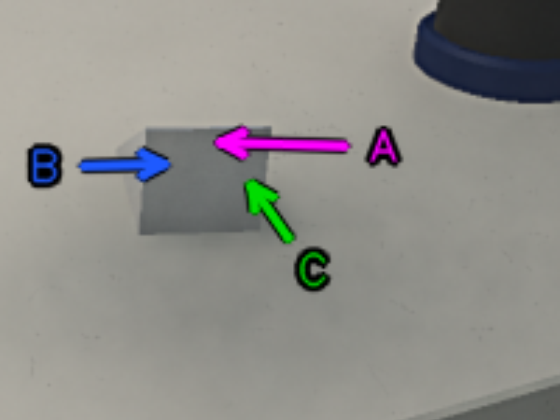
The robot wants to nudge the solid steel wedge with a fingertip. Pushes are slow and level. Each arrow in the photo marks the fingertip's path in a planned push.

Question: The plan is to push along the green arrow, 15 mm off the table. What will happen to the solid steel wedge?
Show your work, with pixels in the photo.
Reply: The push goes from (288, 238) to (251, 185).
In the photo, it goes mostly up.
The center of mass is at (191, 169).
The push's line passes right of the center of mass.
Pushing up, right of the center of mass, turns it counterclockwise.
Answer: It slides, and turns counterclockwise by about 20° (seen from above).
